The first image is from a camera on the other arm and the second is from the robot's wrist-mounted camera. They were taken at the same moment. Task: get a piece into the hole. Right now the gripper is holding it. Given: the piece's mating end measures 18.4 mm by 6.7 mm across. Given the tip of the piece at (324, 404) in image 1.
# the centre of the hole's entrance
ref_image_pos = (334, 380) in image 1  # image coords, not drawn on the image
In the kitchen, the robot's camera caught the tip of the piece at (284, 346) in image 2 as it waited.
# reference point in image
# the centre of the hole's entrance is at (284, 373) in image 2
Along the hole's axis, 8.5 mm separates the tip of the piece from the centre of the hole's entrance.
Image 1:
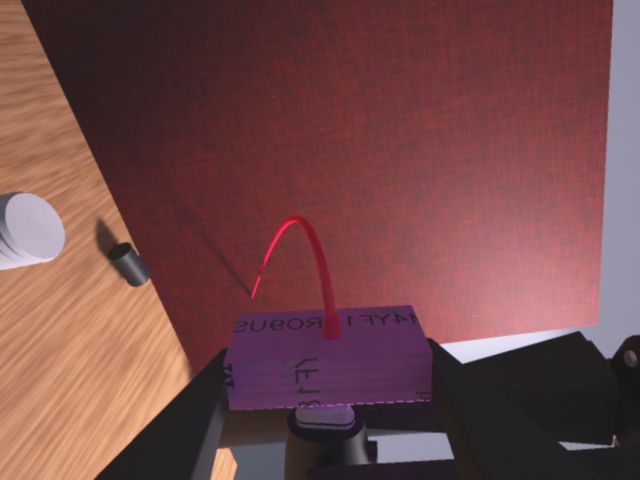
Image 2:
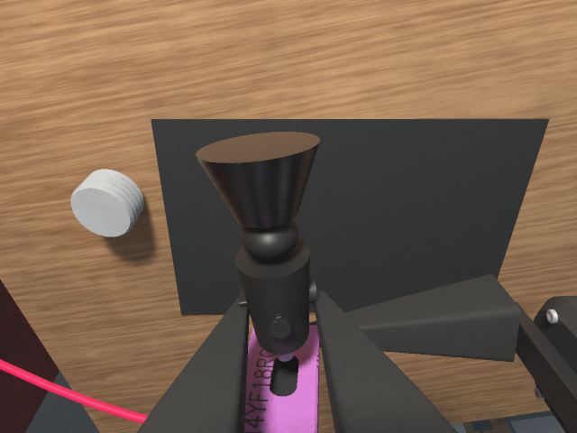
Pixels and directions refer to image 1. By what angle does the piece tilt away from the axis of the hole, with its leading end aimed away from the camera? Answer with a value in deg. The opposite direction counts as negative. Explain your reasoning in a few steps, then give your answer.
Leading end at (324, 404)
20 mm back along its center line: (327, 451)
If it were straight, that would be at (326, 455)
The difference has a component of 3.2 px away from the camera
At about 2.4 px/mm, that's 3.2 / 2.4 = 1.3 mm
Its tail end leans asin(1.3 / 20) = 4° that way, so its leading end points toward the camera
=> -4
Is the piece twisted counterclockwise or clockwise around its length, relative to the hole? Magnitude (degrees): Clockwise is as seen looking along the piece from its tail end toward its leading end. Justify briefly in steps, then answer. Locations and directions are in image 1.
Across its leading end, its midline runs from (300, 403) to (347, 405)
Matched to the hole, that would run from (300, 405) to (347, 403)
So it's rolled about 8° counterclockwise
=> counterclockwise, 8 degrees
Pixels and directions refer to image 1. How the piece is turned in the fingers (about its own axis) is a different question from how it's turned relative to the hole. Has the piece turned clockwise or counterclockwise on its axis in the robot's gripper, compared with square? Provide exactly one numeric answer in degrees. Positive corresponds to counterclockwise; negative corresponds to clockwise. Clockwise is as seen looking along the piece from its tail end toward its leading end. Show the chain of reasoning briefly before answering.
Across its leading end, its midline runs from (300, 403) to (347, 405)
Square in the fingers, that would run from (300, 403) to (347, 405)
So it's rolled about 0°
=> 0
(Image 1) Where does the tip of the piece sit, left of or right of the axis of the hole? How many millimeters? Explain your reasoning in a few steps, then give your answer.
Leading end at (324, 404), hole at (334, 380)
Gap along the axis ≈ 8.5 mm
Pushed straight in, it lands at (322, 381)
Its miss has a component of 11.7 px left
Scale that way ≈ 3.31 px/mm
Offset = 11.7 / 3.31 = 3.5 mm
=> left, 3.5 mm
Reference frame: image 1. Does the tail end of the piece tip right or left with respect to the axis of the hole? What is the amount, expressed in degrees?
right, 1 degree
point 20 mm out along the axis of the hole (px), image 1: (336, 433)
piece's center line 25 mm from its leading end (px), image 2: (276, 283)
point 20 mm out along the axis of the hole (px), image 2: (282, 324)
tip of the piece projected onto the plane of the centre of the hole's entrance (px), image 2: (285, 366)
